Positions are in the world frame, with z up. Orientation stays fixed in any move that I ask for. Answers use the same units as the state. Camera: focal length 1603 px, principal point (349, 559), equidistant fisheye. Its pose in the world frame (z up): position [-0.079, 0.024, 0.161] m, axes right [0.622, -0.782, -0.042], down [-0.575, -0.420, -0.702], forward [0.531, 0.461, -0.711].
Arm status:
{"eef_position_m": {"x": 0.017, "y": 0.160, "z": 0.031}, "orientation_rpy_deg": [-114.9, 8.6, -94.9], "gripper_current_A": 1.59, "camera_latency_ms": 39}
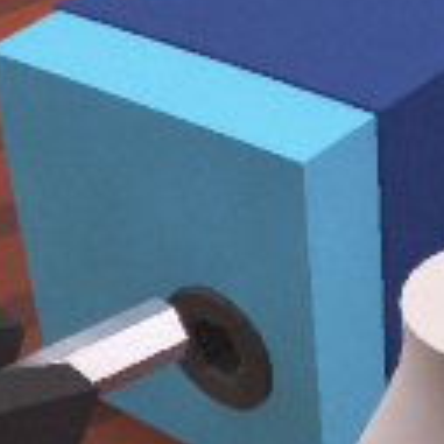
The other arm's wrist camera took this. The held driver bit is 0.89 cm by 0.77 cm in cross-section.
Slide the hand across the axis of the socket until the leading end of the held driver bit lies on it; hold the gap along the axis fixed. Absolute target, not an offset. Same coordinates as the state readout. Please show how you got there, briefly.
Now at {"x": 0.017, "y": 0.160, "z": 0.031}
Move by {"x": 0.000, "y": 0.000, "z": -0.009}
x: 0.017 + 0.000 = 0.017
y: 0.160 + 0.000 = 0.160
z: 0.031 - 0.009 = 0.022
Answer: {"x": 0.017, "y": 0.160, "z": 0.022}
